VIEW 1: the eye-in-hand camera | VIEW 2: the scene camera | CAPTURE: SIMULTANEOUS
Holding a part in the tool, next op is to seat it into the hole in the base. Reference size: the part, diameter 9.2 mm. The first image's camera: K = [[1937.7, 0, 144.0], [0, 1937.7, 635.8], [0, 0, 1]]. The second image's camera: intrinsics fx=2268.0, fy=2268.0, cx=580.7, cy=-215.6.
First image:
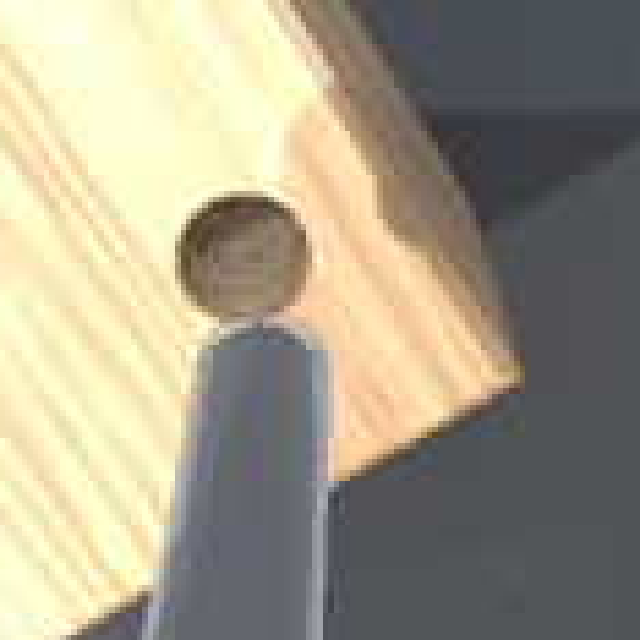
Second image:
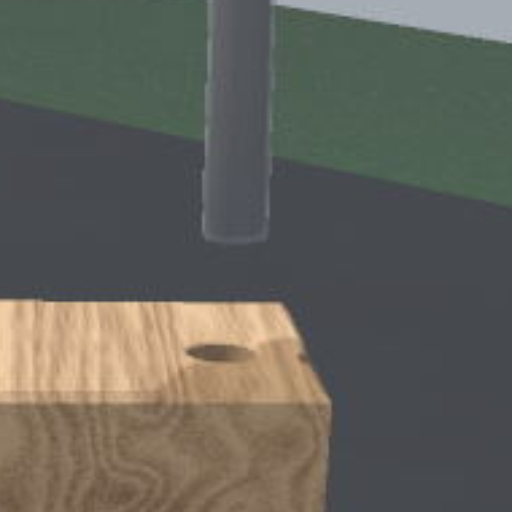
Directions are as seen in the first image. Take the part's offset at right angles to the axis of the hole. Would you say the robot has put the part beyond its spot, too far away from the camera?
Yes

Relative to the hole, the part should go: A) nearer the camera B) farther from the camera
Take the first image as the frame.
A

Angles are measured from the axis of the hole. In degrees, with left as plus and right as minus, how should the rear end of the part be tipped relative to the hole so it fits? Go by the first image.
-3°

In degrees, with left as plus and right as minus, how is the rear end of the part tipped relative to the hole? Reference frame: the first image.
+3°

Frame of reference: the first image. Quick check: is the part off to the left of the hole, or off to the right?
It's off to the right.

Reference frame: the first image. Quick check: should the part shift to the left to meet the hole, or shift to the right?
It should shift to the left.

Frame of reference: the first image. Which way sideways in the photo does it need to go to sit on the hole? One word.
left
